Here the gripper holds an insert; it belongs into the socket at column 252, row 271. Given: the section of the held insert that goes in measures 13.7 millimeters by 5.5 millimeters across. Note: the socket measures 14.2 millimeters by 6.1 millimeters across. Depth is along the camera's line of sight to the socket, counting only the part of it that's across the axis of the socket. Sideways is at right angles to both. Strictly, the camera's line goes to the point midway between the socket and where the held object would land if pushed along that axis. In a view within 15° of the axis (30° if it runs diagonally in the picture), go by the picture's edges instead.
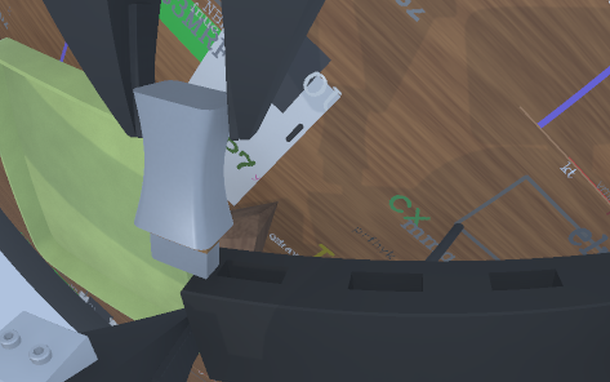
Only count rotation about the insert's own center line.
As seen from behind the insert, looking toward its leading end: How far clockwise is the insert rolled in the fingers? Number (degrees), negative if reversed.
9
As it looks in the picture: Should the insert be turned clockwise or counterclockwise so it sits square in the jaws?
Counterclockwise
